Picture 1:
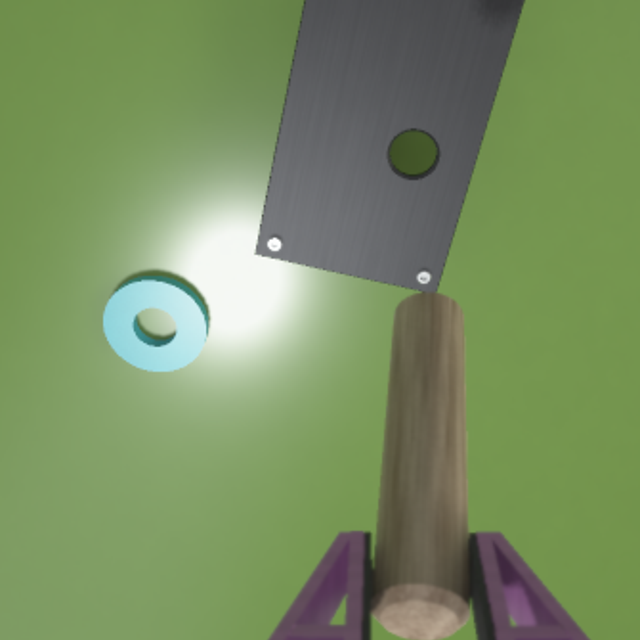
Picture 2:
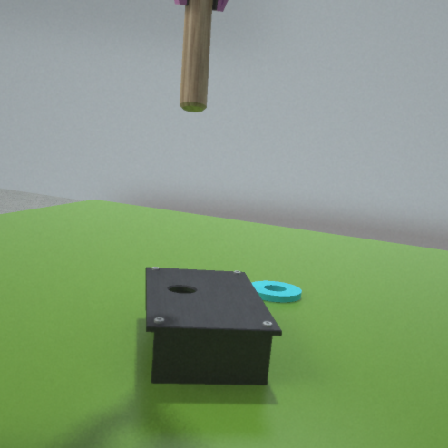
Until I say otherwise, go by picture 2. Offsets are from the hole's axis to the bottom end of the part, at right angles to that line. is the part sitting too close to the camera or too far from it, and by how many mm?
too far from the camera, 4.6 mm

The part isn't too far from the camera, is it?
Yes, it is.

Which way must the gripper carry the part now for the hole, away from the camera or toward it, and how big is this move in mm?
Toward the camera, 4.6 mm.

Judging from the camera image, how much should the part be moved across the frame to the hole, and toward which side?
0.9 mm toward the right

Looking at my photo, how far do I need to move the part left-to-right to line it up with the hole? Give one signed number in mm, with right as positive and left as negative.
+0.9 mm

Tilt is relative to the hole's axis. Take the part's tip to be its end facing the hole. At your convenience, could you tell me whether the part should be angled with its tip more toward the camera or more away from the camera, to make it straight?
Away

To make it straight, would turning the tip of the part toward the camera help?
No

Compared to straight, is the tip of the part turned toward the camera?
Yes
